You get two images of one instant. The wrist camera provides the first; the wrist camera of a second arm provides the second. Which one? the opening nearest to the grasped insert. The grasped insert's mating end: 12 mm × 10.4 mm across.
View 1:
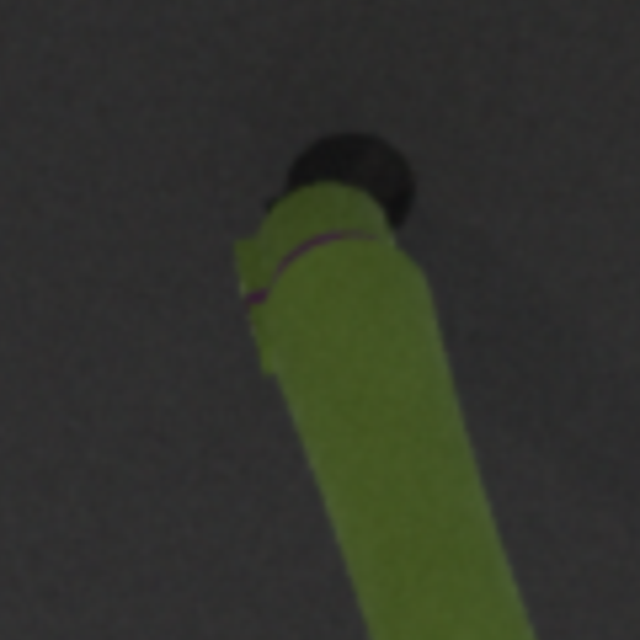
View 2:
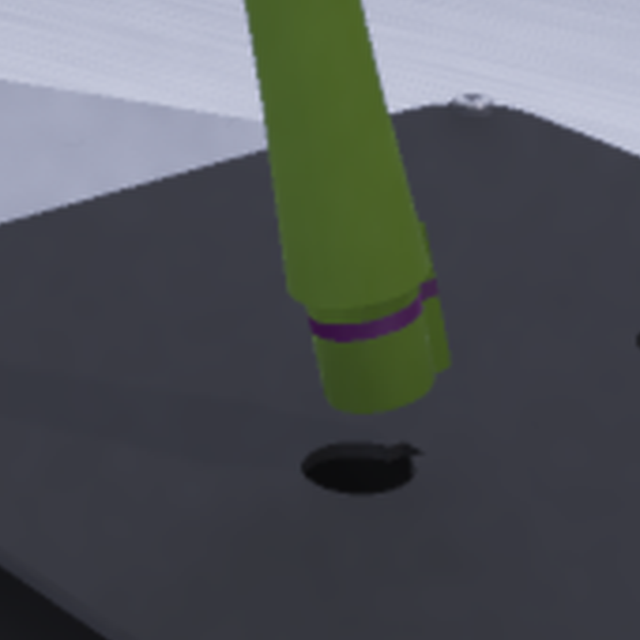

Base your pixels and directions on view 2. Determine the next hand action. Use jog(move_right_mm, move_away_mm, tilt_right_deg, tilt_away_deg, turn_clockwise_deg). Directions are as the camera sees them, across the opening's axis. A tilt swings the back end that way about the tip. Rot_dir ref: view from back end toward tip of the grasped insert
jog(-1.8, -1.2, 12, -1, -13)
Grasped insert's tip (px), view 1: [321, 237]
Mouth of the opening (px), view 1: [350, 191]
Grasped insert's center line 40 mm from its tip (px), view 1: [431, 576]
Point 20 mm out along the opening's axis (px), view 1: [346, 310]
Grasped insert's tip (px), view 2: [381, 389]
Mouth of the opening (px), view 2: [358, 467]
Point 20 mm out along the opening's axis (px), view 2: [365, 268]
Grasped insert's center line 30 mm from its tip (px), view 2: [318, 78]
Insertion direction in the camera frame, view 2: [-0.01, 0.86, 0.50]
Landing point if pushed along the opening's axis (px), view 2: [378, 462]
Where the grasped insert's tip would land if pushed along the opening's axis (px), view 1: [323, 195]
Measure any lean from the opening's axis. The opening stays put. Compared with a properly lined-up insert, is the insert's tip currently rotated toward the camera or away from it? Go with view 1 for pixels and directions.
The tip is rotated 5° toward the camera.
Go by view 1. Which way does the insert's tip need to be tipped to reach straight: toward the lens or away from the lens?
Away from the lens, by 5°.
